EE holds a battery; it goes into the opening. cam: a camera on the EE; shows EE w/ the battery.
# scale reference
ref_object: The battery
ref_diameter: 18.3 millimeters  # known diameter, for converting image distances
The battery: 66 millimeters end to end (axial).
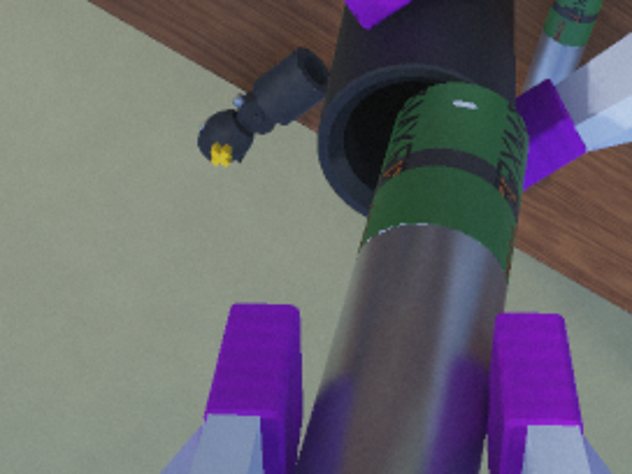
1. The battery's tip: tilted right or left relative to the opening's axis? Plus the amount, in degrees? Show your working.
Tip at [461, 139]
50 mm back along its center line: [398, 426]
If it were straight, that would be at [446, 417]
The difference has a component of 46.7 px left
At about 9.63 px/mm, that's 46.7 / 9.63 = 4.8 mm
Its tail end leans asin(4.8 / 50) = 6° that way, so its tip points right
Final answer: right, 6°
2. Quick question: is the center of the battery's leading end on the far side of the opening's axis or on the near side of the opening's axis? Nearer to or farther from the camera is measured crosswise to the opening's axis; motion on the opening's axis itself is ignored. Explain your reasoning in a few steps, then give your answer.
Tip at [461, 139], opening at [415, 154]
Gap along the axis ≈ 1.0 mm
Pushed straight in, it lands at [461, 134]
Its miss has a component of 22.9 px to the near side
Scale that way ≈ 6.14 px/mm
Offset = 22.9 / 6.14 = 3.7 mm
Final answer: near side
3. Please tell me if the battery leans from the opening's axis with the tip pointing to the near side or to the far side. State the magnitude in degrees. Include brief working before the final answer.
If it were straight, the battery would be seen about 34° from end-on
It's seen about 37° from end-on
Its tail end leans 37 - 34 = 3° to the far side, so its tip points to the near side
Final answer: near side, 3°
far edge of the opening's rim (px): [412, 212]
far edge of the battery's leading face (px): [456, 191]
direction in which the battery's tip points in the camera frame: [0.16, -0.73, 0.66]
